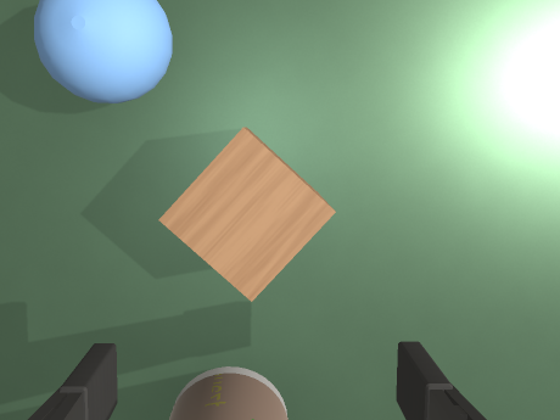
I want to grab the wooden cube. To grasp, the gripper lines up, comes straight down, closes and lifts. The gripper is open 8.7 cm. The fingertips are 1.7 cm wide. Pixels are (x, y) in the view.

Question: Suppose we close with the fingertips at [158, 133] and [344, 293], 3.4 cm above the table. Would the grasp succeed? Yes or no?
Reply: Yes
